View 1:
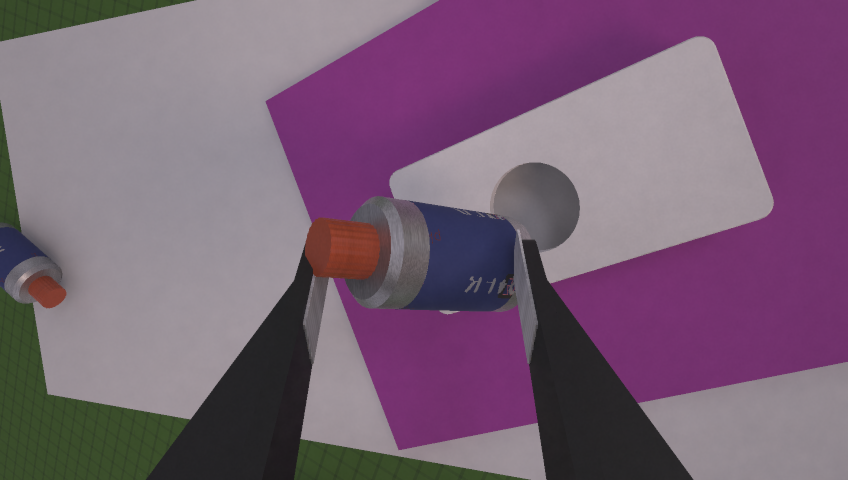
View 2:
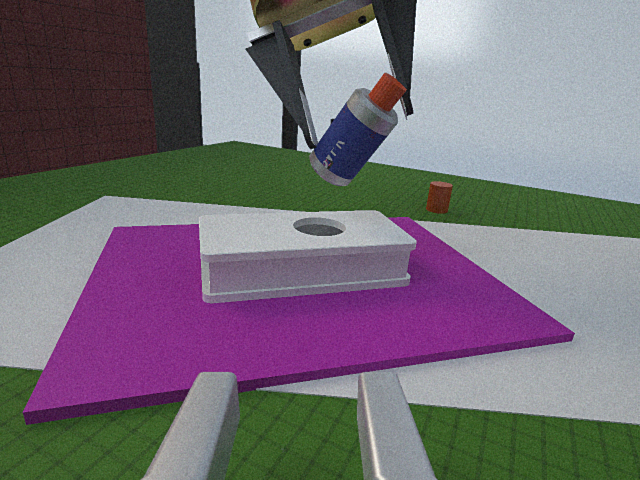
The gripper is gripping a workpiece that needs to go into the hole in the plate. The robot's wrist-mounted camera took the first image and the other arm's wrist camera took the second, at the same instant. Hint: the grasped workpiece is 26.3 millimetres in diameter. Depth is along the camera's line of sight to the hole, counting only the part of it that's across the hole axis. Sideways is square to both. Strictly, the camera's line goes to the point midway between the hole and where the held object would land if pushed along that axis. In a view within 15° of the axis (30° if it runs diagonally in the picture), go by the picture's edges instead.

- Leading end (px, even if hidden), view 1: [505, 264]
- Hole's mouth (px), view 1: [533, 208]
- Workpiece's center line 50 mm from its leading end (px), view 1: [345, 249]
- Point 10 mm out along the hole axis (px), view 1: [525, 211]
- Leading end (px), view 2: [327, 171]
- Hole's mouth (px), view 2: [319, 226]
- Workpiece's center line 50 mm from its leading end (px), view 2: [386, 93]
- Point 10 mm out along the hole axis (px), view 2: [320, 208]
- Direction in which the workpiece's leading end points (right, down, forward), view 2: [-0.54, 0.65, 0.53]
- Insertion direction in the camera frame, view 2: [-0.07, 0.92, 0.38]
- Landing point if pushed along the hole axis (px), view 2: [324, 218]
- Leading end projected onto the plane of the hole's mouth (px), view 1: [528, 247]
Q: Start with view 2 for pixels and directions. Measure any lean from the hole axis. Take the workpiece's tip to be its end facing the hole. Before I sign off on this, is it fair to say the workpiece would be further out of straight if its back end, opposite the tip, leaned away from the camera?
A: No
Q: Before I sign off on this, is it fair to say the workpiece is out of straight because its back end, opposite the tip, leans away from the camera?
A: No
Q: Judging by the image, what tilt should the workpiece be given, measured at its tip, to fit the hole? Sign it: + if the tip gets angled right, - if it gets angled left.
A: 30°
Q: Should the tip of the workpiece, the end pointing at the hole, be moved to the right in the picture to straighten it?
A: Yes
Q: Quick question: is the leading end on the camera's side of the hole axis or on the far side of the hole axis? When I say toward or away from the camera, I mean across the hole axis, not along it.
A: Far side
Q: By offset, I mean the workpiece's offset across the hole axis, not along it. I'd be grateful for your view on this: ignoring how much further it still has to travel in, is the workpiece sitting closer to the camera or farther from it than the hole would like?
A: farther
